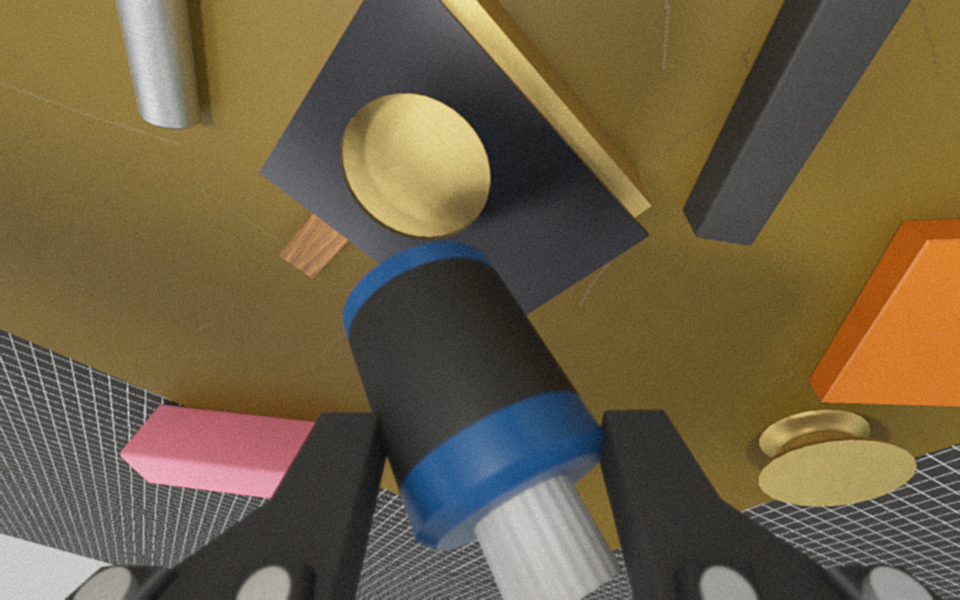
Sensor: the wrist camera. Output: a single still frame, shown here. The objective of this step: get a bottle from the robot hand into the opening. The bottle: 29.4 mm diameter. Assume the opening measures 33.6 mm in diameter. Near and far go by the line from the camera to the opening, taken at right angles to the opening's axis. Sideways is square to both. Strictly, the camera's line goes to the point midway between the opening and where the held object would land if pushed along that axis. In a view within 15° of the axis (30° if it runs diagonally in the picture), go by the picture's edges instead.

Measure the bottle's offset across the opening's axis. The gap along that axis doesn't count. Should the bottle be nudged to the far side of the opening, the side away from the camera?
No

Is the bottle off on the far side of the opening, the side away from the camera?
Yes

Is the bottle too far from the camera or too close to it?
Too far from the camera, by 7.2 mm.

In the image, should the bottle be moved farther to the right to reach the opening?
No

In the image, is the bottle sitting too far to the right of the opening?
Yes

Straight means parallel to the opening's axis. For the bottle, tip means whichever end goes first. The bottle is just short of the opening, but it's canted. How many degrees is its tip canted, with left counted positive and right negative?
+35°

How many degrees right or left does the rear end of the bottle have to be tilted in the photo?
35° left.

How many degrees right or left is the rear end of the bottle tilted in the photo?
35° right.
